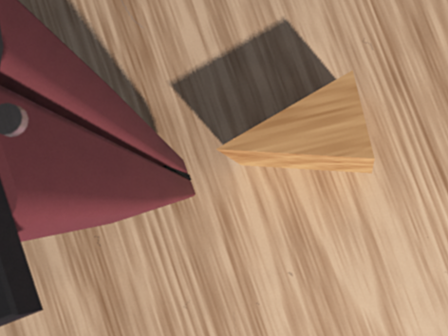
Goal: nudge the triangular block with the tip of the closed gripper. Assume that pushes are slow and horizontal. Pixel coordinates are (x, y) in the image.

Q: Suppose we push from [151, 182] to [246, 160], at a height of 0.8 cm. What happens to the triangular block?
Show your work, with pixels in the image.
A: In the image, it goes mostly right.
The center of mass is at [318, 136]. Projected to the push's height, it's at [321, 142].
The push's line passes through the center of mass.
Pushing right, through the center of mass, slides it with almost no turn.
Answer: It slides along with almost no turn.
